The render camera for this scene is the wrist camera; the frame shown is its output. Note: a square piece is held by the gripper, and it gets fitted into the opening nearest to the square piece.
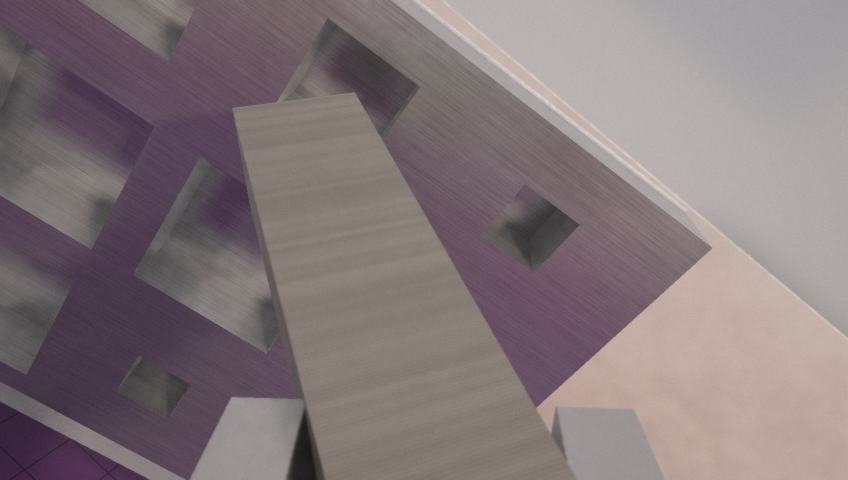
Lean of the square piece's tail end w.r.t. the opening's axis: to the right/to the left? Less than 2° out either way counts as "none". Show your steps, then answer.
Tip at (300, 152)
50 mm back along its center line: (363, 319)
If it were straight, that would be at (208, 263)
The difference has a component of 135.4 px to the right
At about 6.6 px/mm, that's 135.4 / 6.6 = 20.5 mm
Its tail end leans asin(20.5 / 50) = 24° that way, so its tip points to the left
=> Right

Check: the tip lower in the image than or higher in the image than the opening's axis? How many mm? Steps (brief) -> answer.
Tip at (300, 152), opening at (345, 98)
Gap along the axis ≈ 31.7 mm
Pushed straight in, it lands at (332, 114)
Its miss has a component of 16.0 px toward the bottom of the picture
Scale that way ≈ 3.83 px/mm
Offset = 16.0 / 3.83 = 4.2 mm
=> Lower, 4.2 mm

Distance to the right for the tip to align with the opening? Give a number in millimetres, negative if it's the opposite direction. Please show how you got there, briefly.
Tip at (300, 152), opening at (345, 98)
Gap along the axis ≈ 31.7 mm
Pushed straight in, it lands at (332, 114)
Its miss has a component of 14.0 px to the left
Scale that way ≈ 3.8 px/mm
Offset = 14.0 / 3.8 = 3.7 mm
=> 3.7

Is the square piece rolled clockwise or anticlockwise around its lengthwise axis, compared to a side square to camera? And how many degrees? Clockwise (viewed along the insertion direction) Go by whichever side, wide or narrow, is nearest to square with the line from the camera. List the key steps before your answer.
Across its tip, its midline runs from (241, 161) to (356, 143)
Square to the camera, that would run from (245, 171) to (354, 133)
So it's rolled about 12° clockwise
=> Clockwise, 12°

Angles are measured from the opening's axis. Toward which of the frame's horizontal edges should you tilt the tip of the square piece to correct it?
Toward the bottom edge

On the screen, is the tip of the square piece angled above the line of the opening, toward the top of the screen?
Yes

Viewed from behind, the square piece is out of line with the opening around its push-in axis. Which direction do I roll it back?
Clockwise
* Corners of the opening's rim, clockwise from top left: (327, 18), (420, 87), (360, 170), (272, 109)
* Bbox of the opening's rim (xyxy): [272, 18, 420, 170]
